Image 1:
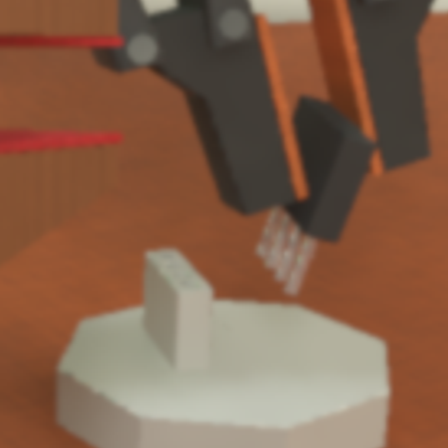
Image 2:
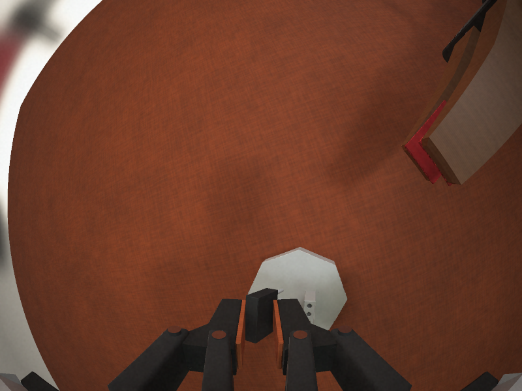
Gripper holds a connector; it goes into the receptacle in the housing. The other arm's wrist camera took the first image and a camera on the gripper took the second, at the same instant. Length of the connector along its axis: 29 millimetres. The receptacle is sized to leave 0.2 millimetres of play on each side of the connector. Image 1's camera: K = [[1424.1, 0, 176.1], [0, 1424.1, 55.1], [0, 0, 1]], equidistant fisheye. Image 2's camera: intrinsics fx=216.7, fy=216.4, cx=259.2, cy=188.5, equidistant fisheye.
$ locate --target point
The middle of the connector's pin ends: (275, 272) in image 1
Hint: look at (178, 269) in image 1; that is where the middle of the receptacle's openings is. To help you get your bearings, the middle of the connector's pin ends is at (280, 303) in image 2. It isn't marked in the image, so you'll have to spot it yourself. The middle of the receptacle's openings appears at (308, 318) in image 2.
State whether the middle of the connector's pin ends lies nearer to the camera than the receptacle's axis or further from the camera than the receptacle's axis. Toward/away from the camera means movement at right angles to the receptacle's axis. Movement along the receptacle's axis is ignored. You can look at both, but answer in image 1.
Nearer
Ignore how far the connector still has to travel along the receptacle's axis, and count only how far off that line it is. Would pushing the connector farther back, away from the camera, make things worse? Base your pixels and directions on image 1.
No
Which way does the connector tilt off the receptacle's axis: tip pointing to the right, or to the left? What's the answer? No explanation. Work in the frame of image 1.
Left
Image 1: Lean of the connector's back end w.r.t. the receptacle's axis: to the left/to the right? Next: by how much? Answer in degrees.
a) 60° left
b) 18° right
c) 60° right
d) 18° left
b
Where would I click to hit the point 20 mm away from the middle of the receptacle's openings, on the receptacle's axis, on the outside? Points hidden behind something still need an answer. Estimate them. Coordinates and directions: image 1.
(182, 157)
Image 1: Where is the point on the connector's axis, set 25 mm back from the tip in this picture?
(329, 139)
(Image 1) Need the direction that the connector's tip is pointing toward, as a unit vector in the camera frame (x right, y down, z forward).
[-0.34, 0.92, 0.20]
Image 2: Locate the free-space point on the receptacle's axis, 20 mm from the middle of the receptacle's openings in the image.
(306, 337)
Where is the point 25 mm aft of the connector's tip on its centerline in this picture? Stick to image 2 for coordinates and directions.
(255, 317)
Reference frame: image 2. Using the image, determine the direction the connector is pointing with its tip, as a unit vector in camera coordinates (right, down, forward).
[0.51, 0.21, 0.83]
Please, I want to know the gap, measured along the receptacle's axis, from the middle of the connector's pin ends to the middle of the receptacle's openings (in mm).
1 mm
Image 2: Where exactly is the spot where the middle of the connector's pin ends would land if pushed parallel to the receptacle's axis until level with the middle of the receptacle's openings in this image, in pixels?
(281, 302)
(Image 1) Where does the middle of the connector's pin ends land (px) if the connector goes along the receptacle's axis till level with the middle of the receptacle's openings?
(275, 280)
